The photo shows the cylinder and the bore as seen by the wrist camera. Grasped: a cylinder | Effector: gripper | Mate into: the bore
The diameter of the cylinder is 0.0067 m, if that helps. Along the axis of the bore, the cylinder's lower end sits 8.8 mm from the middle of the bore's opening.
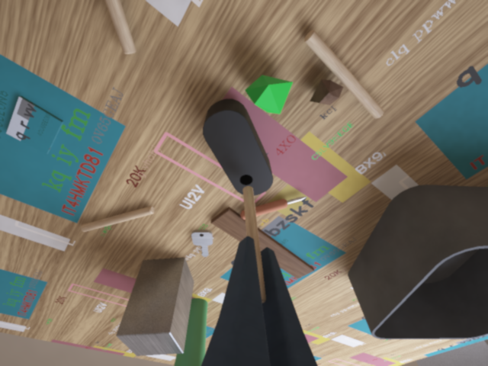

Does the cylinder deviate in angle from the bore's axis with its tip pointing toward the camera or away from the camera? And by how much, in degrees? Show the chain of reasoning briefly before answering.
If it were straight, the cylinder would be seen about 39° from end-on
It's seen about 50° from end-on
Its tail end leans 50 - 39 = 11° away from the camera, so its tip points toward the camera
Answer: Toward, 11 degrees
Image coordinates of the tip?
(247, 188)
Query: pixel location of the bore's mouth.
(246, 180)
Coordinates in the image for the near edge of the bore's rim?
(245, 174)
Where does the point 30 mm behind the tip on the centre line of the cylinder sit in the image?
(251, 229)
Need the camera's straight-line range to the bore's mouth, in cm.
16.1 cm
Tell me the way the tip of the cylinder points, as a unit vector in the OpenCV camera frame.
[-0.07, -0.75, 0.66]
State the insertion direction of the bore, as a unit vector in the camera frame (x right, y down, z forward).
[-0.03, -0.61, 0.79]
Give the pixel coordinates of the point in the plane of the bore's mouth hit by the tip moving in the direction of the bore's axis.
(247, 180)
